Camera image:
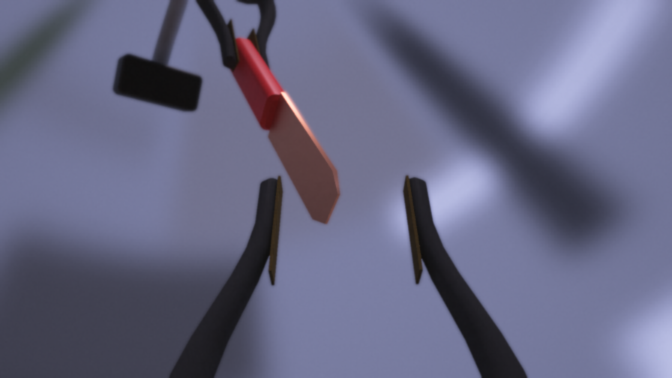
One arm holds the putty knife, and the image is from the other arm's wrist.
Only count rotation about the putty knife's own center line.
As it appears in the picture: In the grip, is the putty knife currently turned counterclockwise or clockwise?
counterclockwise
